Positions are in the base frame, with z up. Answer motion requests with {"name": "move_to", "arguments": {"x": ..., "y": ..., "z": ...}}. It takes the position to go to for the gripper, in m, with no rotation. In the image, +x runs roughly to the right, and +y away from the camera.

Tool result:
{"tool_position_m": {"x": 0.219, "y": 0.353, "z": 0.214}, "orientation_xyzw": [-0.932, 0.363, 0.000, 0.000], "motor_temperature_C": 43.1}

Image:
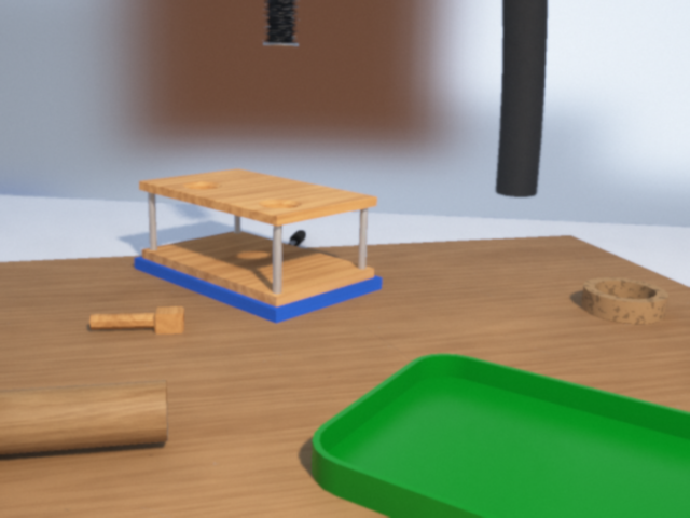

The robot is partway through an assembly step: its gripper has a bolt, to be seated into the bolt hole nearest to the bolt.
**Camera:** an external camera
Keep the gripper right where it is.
{"name": "move_to", "arguments": {"x": 0.219, "y": 0.353, "z": 0.214}}
